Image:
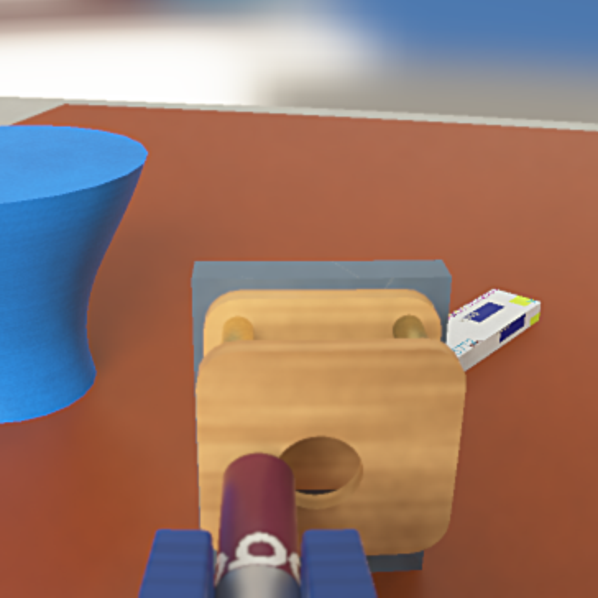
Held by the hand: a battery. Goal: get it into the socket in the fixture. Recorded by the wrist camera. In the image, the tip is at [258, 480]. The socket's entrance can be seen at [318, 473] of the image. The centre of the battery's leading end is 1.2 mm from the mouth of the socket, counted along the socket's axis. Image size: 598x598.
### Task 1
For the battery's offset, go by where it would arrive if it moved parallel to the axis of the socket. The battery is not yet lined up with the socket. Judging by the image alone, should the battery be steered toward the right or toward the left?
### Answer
Toward the right

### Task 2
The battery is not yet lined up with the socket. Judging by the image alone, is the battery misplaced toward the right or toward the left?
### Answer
Toward the left

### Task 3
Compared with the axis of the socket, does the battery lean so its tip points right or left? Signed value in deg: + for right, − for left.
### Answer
0.3
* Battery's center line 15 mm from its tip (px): [258, 544]
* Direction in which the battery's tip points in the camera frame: [0.00, -0.23, 0.97]
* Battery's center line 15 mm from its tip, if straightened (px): [258, 544]
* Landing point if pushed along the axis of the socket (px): [258, 476]
